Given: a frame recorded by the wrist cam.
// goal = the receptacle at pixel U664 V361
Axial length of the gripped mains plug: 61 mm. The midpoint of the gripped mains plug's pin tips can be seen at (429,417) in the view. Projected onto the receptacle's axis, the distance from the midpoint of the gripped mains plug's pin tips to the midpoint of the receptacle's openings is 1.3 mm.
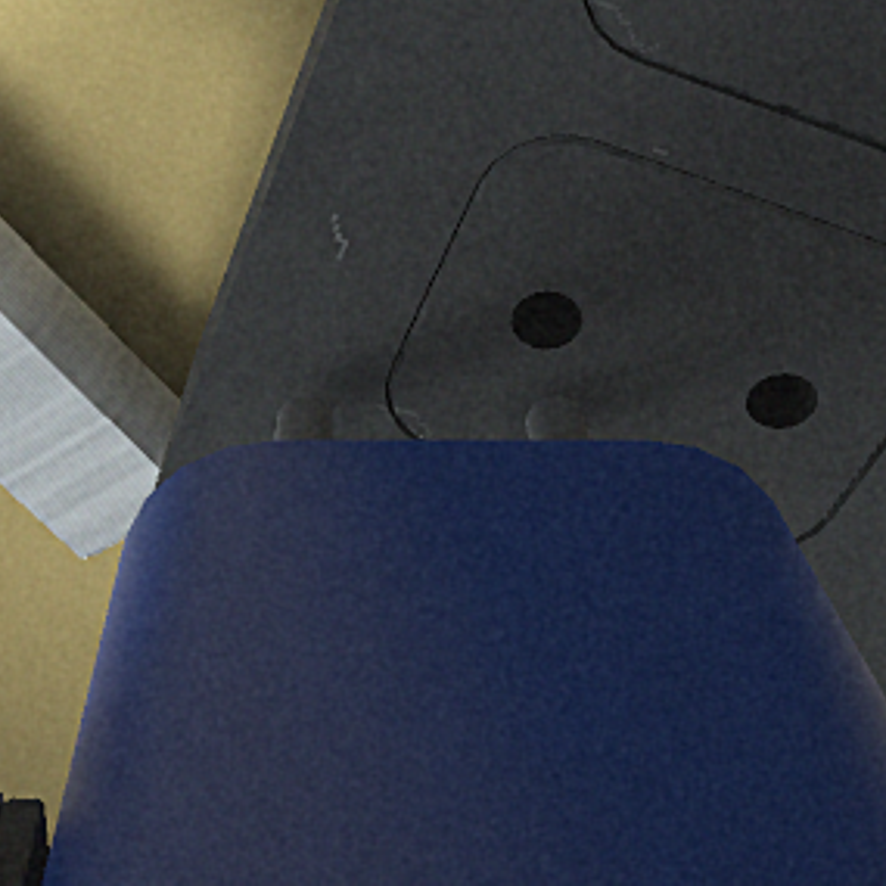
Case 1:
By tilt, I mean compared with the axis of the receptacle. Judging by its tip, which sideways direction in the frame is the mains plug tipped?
Left

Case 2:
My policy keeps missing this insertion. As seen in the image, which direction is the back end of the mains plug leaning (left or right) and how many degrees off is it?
Right, 6.4 degrees

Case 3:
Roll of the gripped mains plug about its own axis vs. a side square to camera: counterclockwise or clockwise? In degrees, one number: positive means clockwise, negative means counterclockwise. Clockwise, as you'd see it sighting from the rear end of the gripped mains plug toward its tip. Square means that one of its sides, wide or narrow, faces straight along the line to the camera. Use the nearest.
9.1

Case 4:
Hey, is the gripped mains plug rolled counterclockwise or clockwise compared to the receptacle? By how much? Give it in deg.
counterclockwise, 19.3°

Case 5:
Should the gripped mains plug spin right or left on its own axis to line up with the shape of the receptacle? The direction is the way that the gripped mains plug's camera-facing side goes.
right

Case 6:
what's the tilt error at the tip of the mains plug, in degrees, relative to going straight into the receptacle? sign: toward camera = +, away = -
-6.3°

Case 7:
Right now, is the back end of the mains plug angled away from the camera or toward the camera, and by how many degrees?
Toward the camera, 6.3 degrees

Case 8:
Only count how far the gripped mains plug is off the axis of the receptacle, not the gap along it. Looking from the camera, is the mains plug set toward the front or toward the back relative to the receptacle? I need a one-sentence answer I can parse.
It is set toward the back.

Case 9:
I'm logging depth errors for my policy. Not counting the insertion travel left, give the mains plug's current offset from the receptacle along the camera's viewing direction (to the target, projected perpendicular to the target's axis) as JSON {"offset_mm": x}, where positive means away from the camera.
{"offset_mm": 2.5}

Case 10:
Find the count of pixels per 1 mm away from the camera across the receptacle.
10.9

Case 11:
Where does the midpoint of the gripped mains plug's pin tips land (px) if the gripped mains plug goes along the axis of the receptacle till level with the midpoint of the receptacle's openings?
(429,406)
